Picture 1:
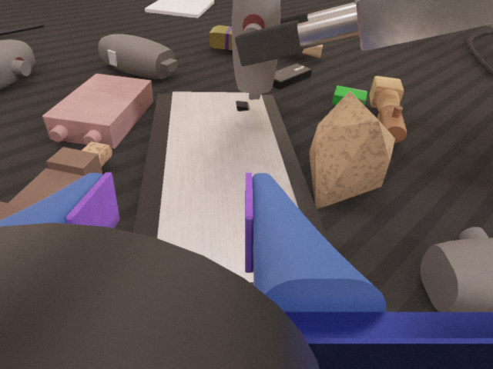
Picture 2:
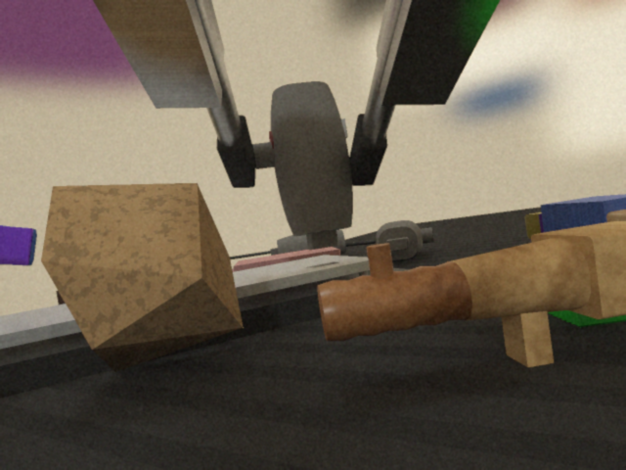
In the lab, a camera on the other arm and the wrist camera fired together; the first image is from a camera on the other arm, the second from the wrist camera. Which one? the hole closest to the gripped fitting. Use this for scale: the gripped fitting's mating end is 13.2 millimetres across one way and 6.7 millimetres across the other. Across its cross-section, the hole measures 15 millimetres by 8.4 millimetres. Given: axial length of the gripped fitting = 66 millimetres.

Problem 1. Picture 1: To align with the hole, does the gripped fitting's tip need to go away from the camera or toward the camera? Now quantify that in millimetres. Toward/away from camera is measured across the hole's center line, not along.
away, 0.3 mm

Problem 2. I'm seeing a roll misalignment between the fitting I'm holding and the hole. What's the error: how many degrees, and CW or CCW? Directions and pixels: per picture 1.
13° CW

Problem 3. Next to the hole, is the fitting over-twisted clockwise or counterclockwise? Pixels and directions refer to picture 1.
clockwise

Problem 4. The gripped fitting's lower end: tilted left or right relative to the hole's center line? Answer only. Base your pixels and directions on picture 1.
right

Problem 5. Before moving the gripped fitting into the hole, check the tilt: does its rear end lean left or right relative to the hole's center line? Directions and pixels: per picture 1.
left
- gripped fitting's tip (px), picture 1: [255, 95]
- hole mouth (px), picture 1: [242, 105]
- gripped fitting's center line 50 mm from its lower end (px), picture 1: [256, 9]
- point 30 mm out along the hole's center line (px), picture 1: [245, 59]
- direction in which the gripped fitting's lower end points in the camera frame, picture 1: [0.00, 0.79, 0.62]
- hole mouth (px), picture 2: [323, 264]
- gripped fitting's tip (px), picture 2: [324, 247]
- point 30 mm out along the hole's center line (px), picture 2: [313, 196]
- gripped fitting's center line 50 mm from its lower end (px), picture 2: [306, 130]
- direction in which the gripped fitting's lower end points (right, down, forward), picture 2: [0.16, 0.99, -0.03]
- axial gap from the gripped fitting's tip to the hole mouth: 7.8 mm
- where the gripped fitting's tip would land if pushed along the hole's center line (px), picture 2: [327, 266]
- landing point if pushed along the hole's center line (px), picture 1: [254, 107]
